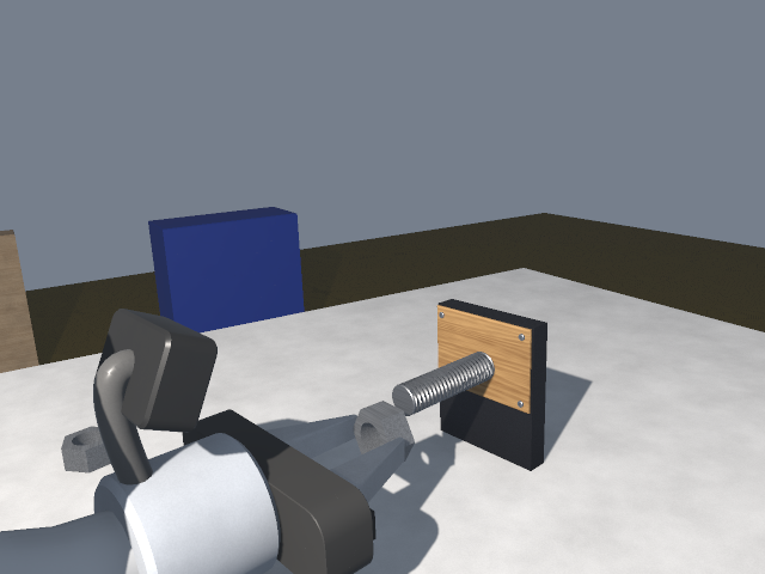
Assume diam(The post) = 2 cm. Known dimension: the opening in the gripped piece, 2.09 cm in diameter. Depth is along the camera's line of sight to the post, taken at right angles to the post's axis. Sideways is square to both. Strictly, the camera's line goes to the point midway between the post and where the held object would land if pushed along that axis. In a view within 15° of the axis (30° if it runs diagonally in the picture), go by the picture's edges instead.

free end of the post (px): (402, 400)
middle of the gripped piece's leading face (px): (394, 430)
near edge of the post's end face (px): (411, 396)
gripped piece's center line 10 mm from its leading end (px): (381, 436)
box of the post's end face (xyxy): [392, 385, 413, 415]
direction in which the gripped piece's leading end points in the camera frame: [0.78, -0.19, 0.59]
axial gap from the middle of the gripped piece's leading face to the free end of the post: 7.6 mm
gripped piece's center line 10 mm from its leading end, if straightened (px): (381, 436)
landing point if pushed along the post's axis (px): (403, 426)

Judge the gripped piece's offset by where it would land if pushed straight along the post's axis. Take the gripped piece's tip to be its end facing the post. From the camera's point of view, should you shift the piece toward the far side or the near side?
The near side

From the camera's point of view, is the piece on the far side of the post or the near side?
The far side

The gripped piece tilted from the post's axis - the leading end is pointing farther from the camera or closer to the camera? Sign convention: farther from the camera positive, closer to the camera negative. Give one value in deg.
-3
